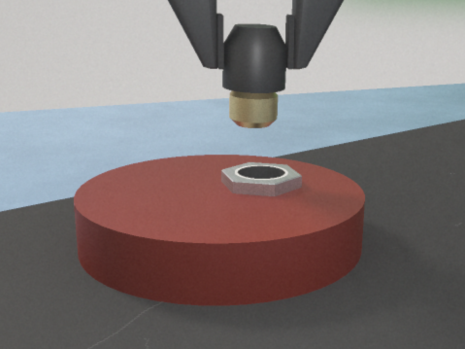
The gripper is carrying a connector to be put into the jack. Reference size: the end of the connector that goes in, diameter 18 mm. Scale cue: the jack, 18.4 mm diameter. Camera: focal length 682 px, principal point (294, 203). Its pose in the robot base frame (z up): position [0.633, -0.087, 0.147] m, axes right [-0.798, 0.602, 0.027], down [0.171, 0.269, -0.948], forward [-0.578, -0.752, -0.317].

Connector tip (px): (253, 124)
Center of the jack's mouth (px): (261, 172)
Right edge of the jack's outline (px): (285, 172)
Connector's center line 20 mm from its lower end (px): (254, 70)
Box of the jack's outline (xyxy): [237, 165, 285, 179]
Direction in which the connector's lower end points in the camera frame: [-0.05, 0.94, 0.34]
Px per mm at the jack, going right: 2.6
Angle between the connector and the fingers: 2°
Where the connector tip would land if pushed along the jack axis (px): (252, 172)
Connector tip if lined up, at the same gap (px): (262, 124)
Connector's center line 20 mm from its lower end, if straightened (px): (253, 70)
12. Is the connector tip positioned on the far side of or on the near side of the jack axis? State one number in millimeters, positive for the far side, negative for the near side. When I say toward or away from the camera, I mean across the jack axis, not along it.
-1
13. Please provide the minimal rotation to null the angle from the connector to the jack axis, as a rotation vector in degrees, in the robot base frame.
[2, 0, 0]
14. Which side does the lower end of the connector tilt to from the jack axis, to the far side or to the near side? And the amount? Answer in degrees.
1° to the far side
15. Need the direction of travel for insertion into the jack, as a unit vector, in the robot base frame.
[0.00, 0.00, -1.00]
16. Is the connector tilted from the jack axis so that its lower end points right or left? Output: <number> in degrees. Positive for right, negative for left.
-1
